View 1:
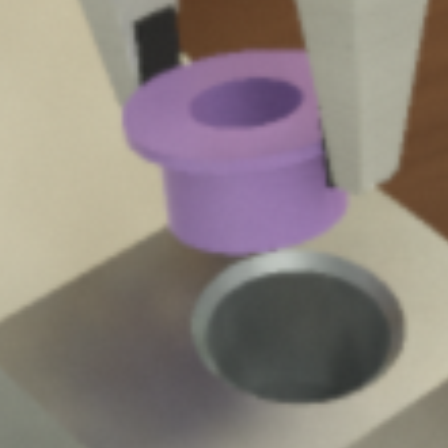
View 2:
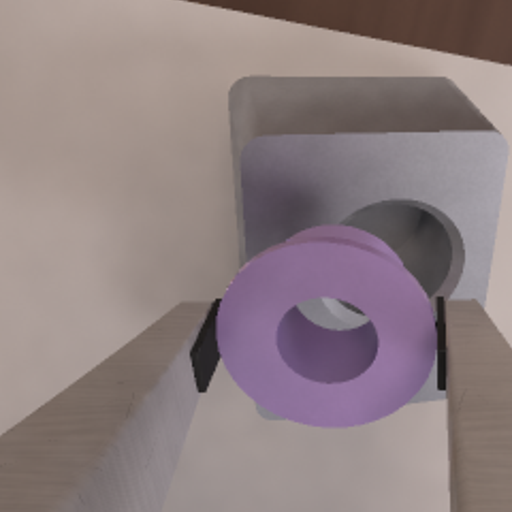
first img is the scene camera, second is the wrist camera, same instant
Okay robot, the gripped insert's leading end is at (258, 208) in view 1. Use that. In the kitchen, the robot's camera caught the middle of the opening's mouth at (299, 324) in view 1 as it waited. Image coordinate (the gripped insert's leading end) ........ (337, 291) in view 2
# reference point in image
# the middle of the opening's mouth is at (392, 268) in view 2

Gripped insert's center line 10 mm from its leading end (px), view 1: (250, 144)
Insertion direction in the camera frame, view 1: [-0.07, 0.84, 0.55]
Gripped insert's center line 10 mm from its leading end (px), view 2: (331, 321)
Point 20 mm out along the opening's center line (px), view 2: (419, 328)
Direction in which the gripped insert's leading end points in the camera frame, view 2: [-0.01, -0.52, 0.86]
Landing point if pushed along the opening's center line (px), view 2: (327, 259)
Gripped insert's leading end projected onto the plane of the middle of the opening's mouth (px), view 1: (255, 266)

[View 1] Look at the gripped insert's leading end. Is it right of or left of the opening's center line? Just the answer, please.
Left

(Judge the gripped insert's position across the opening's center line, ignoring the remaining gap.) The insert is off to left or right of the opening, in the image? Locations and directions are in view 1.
Left

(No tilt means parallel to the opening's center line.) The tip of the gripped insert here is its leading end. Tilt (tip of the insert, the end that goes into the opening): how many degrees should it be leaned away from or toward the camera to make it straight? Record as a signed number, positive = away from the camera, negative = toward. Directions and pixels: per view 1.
14°

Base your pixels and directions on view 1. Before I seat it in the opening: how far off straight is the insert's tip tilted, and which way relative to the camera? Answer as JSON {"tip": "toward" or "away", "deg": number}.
{"tip": "toward", "deg": 14}

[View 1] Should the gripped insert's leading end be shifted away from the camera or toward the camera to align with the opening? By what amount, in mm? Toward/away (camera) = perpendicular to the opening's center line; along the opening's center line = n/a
11 mm toward
